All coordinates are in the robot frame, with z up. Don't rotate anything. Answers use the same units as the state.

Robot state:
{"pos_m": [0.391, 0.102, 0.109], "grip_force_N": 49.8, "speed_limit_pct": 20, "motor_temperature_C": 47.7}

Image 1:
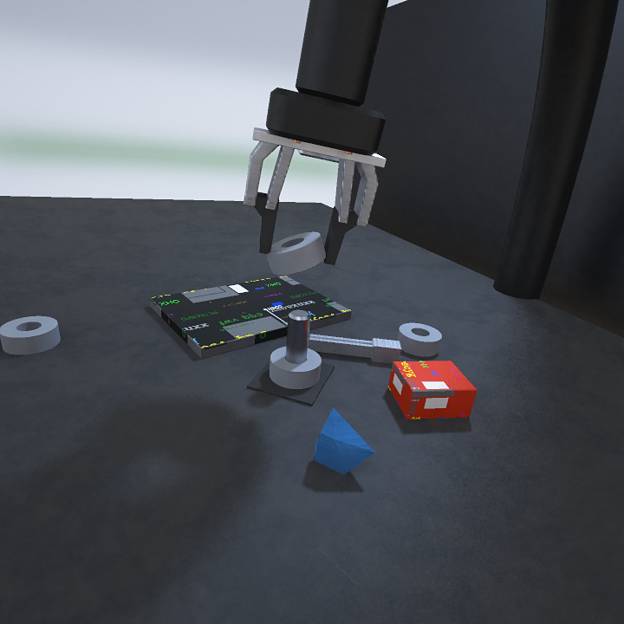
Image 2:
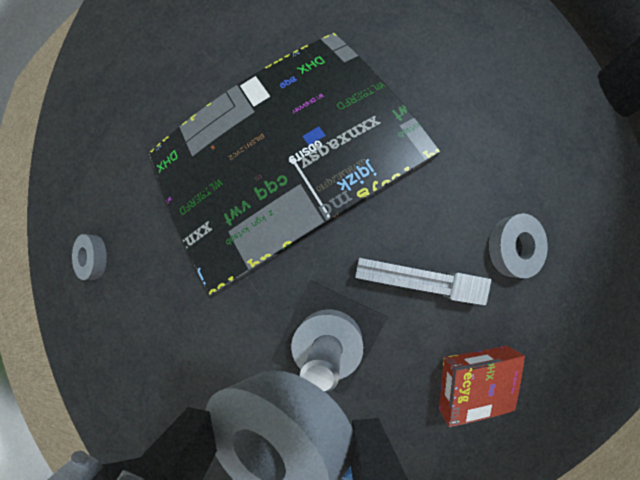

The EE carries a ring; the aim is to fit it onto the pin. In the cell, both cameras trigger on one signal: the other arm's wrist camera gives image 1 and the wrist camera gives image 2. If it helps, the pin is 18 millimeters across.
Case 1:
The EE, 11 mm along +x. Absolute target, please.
[0.402, 0.102, 0.109]
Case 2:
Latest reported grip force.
49.8 N
